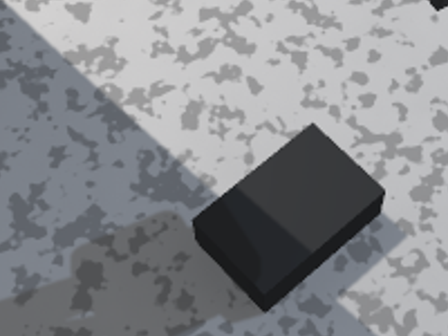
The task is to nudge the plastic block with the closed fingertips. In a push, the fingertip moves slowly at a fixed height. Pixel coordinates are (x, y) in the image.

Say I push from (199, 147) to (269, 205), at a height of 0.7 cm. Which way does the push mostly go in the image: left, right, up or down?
right

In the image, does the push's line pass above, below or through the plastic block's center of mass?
Through it

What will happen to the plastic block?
It slides along with almost no turn.
